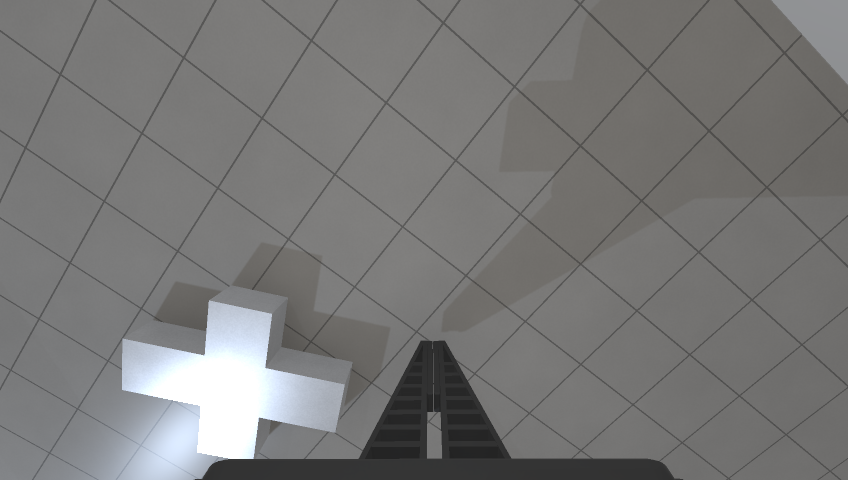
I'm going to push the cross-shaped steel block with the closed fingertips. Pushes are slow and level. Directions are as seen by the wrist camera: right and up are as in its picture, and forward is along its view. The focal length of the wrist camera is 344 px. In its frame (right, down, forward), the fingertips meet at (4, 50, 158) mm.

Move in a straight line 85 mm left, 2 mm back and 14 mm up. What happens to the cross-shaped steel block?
It slides, and turns counterclockwise by about 20° (seen from above).

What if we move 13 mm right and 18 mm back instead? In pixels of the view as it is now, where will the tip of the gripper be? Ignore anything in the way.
(466, 362)

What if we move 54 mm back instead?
(437, 405)

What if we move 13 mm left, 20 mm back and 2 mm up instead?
(401, 359)

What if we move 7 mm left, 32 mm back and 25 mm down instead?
(417, 443)

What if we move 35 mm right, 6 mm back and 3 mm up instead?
(511, 346)
